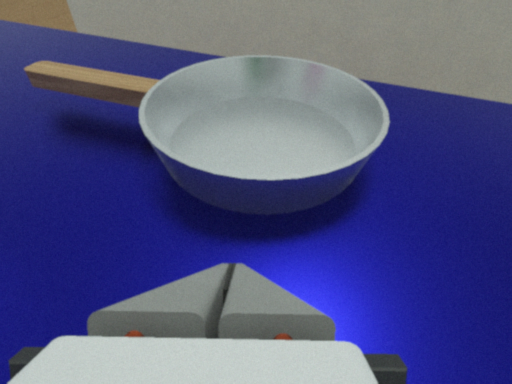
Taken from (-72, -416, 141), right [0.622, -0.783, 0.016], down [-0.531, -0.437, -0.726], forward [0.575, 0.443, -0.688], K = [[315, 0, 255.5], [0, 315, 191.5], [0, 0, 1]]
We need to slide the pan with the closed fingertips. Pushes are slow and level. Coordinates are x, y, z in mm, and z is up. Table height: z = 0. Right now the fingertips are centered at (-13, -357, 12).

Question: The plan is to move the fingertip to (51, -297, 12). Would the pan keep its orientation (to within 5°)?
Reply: No
